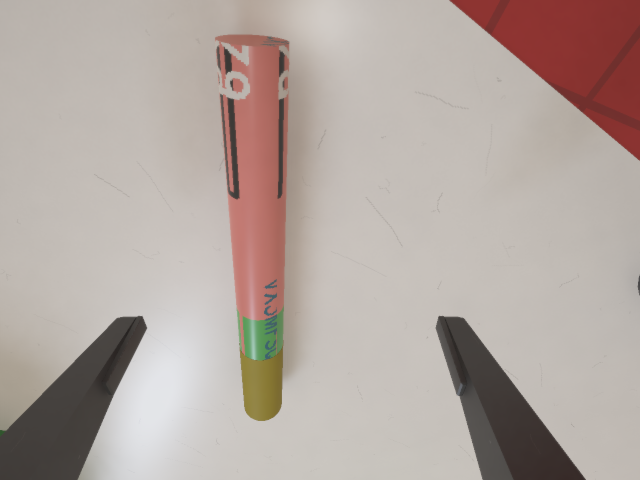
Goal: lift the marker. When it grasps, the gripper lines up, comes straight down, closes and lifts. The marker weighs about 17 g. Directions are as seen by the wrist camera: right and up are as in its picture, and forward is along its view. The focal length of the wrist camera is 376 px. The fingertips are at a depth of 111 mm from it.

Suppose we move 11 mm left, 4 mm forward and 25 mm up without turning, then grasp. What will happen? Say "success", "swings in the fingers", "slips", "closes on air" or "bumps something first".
success

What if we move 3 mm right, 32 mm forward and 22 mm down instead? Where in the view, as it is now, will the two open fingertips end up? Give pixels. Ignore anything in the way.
(191, 360) and (416, 361)

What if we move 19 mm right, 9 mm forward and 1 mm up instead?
(218, 311) and (487, 311)
